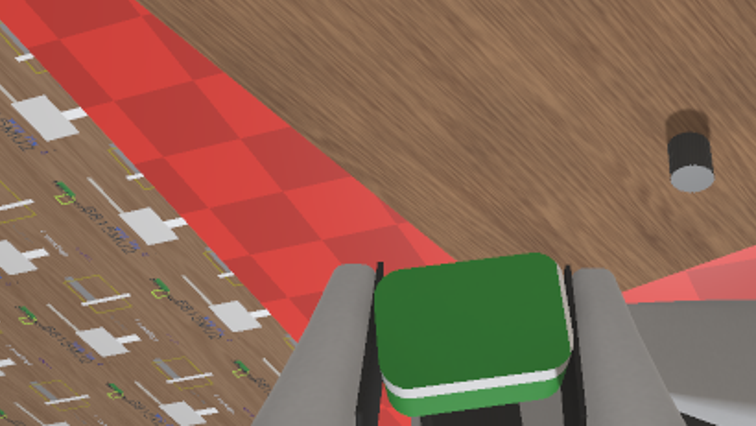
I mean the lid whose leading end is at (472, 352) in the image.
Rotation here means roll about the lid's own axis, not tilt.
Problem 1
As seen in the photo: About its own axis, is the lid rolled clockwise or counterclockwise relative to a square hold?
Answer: counterclockwise
